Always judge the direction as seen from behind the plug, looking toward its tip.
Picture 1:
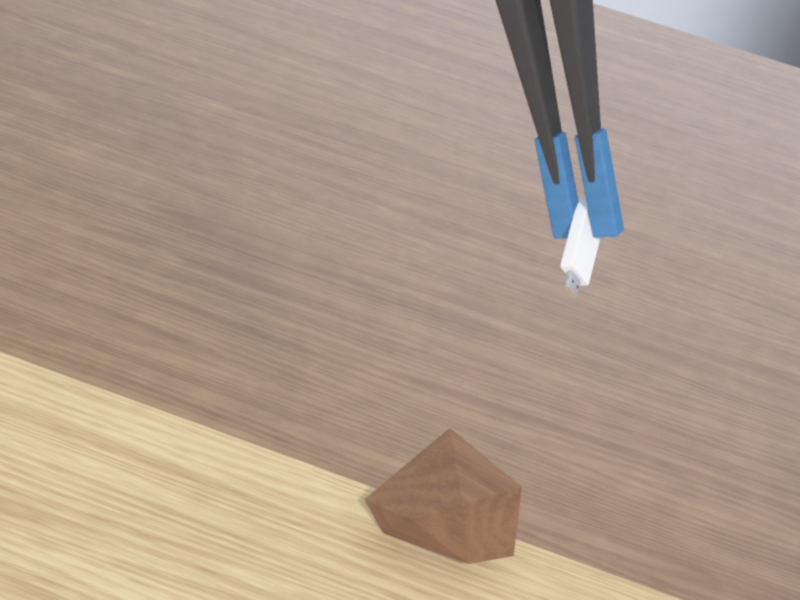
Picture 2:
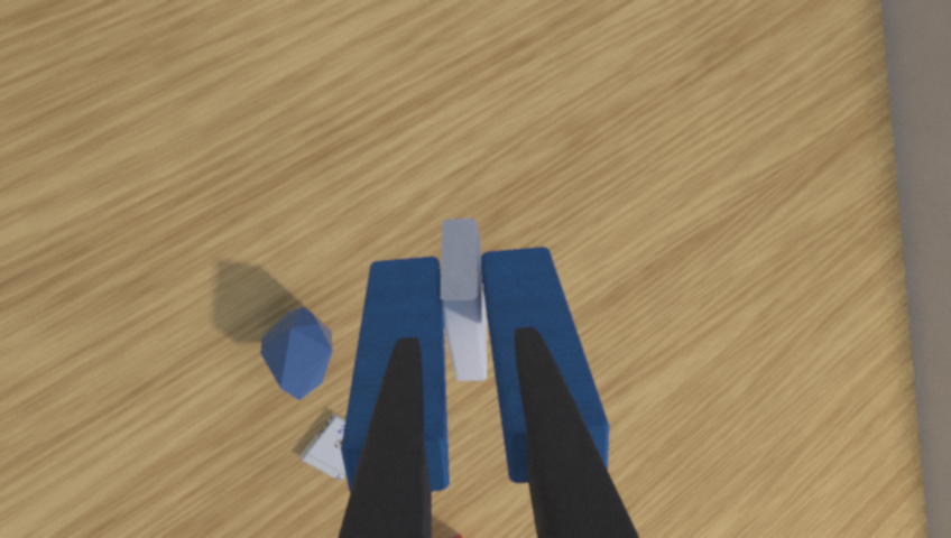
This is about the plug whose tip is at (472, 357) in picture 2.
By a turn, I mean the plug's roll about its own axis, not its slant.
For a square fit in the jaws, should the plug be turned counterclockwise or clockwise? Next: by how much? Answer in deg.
counterclockwise, 4°
